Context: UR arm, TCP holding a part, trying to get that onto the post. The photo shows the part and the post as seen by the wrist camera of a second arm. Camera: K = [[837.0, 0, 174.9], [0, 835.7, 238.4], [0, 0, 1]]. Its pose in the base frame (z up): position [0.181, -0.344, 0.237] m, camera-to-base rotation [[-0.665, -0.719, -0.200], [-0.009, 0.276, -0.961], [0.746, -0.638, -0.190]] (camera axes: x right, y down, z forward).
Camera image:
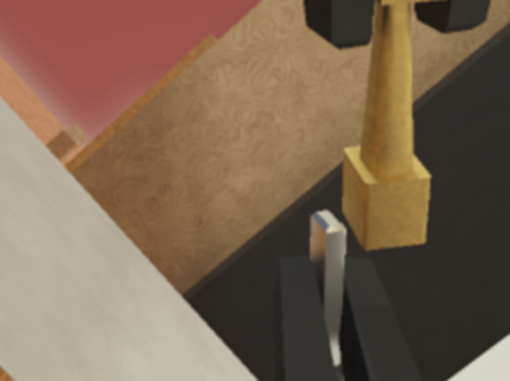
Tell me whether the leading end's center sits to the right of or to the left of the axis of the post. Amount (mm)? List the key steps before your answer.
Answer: Leading end at (382, 227), post at (328, 217)
Gap along the axis ≈ 0.6 mm
Pushed straight on, it lands at (381, 231)
Its miss has a component of 54.0 px to the right
Scale that way ≈ 7.17 px/mm
Offset = 54.0 / 7.17 = 7.5 mm
Answer: 7.5 mm right

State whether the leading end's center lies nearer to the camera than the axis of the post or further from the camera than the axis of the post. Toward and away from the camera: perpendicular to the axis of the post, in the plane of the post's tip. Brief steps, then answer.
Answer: Leading end at (382, 227), post at (328, 217)
Gap along the axis ≈ 0.6 mm
Pushed straight on, it lands at (381, 231)
Its miss has a component of 10.9 px nearer to the camera
Scale that way ≈ 3.01 px/mm
Offset = 10.9 / 3.01 = 3.6 mm
Answer: Nearer

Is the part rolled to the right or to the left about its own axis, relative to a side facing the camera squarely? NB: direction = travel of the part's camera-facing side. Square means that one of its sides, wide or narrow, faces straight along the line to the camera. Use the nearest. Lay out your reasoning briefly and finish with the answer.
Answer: Across its leading end, its midline runs from (351, 230) to (412, 224)
Square to the camera, that would run from (350, 225) to (413, 228)
So it's rolled about 18° to the right
Answer: Right

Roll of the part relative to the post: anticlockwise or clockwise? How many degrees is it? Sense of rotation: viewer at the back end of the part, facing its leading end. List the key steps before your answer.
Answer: Across its leading end, its midline runs from (351, 230) to (412, 224)
Matched to the post, that would run from (353, 232) to (410, 221)
So it's rolled about 8° clockwise
Answer: 8 degrees clockwise

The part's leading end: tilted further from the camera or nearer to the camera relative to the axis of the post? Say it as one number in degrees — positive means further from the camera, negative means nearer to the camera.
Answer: 4

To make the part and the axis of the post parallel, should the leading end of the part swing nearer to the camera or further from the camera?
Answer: Nearer

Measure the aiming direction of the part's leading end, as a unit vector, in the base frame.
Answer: [-0.77, -0.24, -0.59]

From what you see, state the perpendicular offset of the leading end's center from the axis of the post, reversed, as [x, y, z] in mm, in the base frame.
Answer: [4.9, -5.0, -4.6]

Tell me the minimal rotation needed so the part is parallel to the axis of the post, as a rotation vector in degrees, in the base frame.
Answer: [2, -2, -3]

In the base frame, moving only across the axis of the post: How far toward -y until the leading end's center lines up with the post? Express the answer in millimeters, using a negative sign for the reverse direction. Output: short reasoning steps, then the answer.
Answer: Move to the right ≈ -7.5 mm, along [-0.64, 0.20, 0.74]
Move further from the camera ≈ 3.6 mm, along [0.01, -0.96, 0.27]
y: -7.5 × 0.2 + 3.6 × -0.96 = -5.0 mm
Answer: 5.0
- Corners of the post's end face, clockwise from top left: (314, 211), (328, 209), (343, 224), (327, 226)
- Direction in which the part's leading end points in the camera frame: [0.08, 0.86, 0.50]
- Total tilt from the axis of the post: 4 degrees
